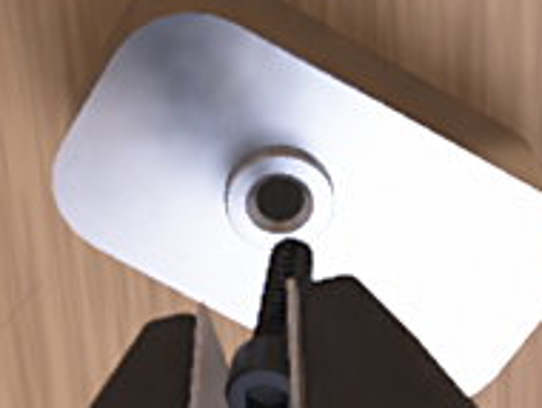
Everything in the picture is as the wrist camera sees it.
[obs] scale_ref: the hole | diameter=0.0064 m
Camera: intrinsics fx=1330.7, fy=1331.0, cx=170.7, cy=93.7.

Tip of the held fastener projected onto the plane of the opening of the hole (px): (291, 234)
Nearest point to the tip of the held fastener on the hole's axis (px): (280, 224)
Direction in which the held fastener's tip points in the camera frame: [0.17, -0.42, 0.89]
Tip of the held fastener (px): (292, 255)
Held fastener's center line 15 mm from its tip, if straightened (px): (296, 321)
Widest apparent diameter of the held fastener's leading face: 47 px
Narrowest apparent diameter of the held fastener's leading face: 39 px

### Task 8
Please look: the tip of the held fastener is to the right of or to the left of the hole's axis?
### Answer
Right

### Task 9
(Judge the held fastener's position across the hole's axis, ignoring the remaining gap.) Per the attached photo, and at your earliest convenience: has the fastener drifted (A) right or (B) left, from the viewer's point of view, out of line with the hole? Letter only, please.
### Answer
A
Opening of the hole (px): (279, 204)

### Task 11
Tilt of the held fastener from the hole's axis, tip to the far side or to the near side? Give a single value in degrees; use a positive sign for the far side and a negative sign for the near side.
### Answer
-2

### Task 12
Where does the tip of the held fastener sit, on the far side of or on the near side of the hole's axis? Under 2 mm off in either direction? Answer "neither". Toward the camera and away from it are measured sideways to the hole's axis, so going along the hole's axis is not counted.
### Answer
Far side
